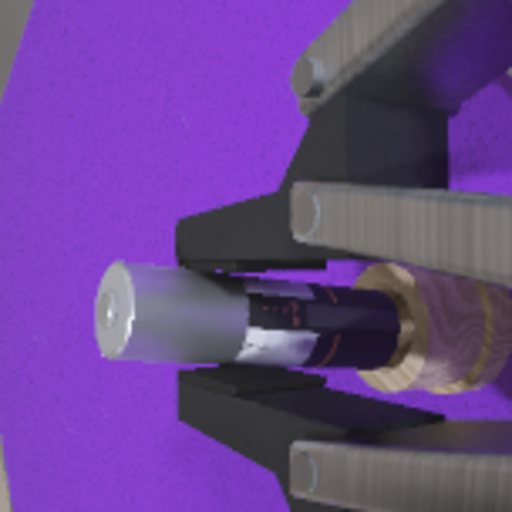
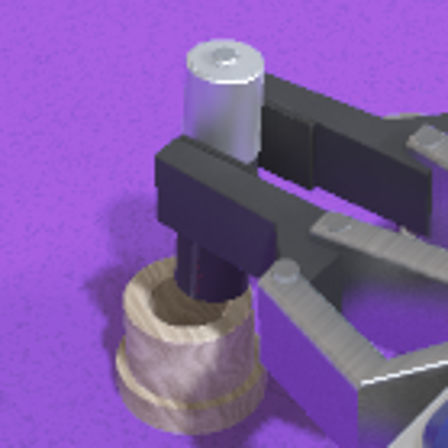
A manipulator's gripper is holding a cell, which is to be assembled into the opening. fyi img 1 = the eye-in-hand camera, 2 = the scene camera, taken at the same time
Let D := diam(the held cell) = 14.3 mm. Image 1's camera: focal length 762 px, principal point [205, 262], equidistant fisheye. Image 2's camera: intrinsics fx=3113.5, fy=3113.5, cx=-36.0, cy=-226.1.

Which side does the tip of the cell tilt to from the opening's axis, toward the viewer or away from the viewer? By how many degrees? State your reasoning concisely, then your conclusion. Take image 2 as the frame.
If it were straight, the cell would be seen about 48° from end-on
It's seen about 52° from end-on
Its back end leans 52 - 48 = 4° away from the viewer, so its tip points toward the viewer
Answer: 4° toward
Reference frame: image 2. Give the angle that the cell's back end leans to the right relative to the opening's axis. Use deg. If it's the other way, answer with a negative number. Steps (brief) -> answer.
Tip at [212, 280]
50 mm back along its center line: [225, 60]
If it were straight, that would be at [204, 71]
The difference has a component of 21.9 px to the right
At about 5.55 px/mm, that's 21.9 / 5.55 = 3.9 mm
Its back end leans asin(3.9 / 50) = 4° that way, so its tip points to the left
Answer: +4
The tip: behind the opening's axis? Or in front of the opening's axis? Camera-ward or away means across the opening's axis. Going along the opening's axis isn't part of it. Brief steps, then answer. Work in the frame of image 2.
Image 2: tip at [212, 280], opening at [188, 297]
Image 1: tip at [374, 330], opening at [382, 327]
Let g be the gap along the axis, d the offset away from image 2's camera, and s the offset to the right in image 2
s ≈ 4.7 mm
In image 2 it looks 2.9 mm out along the axis: 0.74 g + 0.67 d = 2.9
In image 1 it looks 0.3 mm across the axis (down is positive): -0.84 d - 0.54 s = 0.3
Solving: g = 7.0 mm, d = -3.4 mm
Answer: in front
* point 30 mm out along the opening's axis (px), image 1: [247, 336]
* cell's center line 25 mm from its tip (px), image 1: [257, 321]
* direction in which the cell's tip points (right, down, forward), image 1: [0.87, 0.10, 0.48]
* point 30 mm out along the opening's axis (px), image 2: [182, 175]
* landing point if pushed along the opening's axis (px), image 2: [213, 308]
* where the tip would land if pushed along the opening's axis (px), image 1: [403, 328]
